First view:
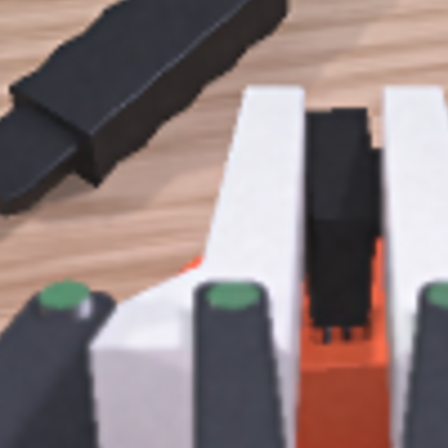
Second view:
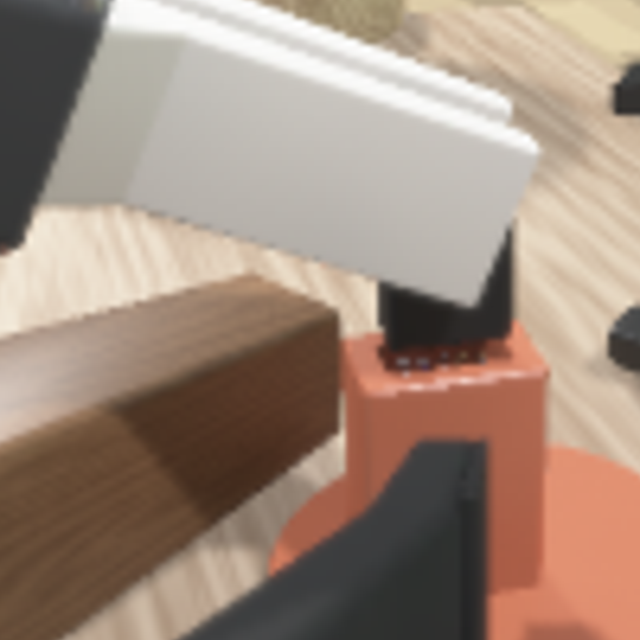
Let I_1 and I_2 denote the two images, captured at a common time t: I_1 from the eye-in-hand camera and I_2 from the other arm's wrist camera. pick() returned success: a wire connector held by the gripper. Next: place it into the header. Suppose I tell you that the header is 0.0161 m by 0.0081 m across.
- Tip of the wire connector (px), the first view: (335, 279)
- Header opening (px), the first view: (335, 291)
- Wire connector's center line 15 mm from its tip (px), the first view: (338, 206)
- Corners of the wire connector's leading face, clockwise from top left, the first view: (301, 233), (357, 230), (370, 326), (311, 330)
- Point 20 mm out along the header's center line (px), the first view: (340, 195)
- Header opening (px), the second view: (444, 351)
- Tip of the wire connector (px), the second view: (445, 332)
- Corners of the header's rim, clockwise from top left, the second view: (373, 344), (499, 329), (516, 359), (387, 375)
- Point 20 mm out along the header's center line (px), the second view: (446, 201)
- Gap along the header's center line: 3 mm
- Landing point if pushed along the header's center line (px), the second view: (445, 351)
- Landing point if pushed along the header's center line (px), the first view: (334, 290)
